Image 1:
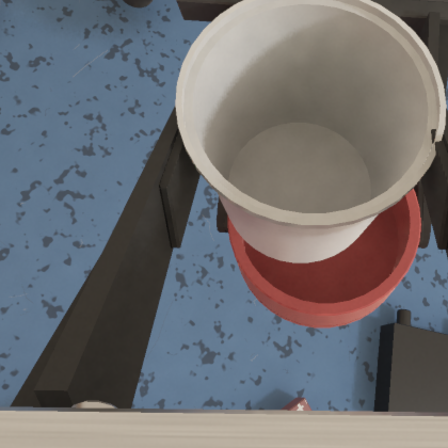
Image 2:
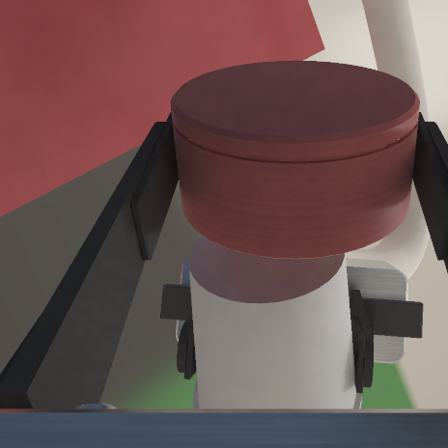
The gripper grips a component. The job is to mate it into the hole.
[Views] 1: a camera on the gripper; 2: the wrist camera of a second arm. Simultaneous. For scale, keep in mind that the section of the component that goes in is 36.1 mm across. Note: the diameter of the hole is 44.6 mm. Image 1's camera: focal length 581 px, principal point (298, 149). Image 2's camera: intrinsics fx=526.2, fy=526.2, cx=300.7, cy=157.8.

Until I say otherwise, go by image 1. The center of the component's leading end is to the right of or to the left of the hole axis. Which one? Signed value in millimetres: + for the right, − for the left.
-6.8
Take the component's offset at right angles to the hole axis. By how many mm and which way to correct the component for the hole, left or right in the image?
6.8 mm right
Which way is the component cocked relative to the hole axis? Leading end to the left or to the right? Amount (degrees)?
left, 2.1°
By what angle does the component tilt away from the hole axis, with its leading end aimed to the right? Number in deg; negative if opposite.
-2.1
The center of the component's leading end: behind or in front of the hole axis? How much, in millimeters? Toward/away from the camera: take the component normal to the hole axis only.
behind, 1.7 mm
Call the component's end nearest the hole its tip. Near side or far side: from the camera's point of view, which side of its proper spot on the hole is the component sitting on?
Far side
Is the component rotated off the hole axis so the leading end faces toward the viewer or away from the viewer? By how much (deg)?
away, 0.5°
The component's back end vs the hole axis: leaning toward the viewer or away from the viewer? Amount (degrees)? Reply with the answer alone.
toward, 0.5°
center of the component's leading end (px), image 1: (299, 188)
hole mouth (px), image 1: (324, 215)
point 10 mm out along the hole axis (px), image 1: (326, 203)
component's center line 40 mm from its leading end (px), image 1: (309, 111)
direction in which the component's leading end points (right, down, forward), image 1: [-0.04, 0.40, 0.92]
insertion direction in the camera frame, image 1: [-0.01, 0.41, 0.91]
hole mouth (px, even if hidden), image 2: (295, 193)
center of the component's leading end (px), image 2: (267, 250)
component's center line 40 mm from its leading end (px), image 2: (276, 375)
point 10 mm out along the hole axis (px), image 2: (296, 231)
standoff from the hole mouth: 14.3 mm
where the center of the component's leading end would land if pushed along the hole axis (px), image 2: (265, 197)
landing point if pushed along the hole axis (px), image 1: (299, 207)
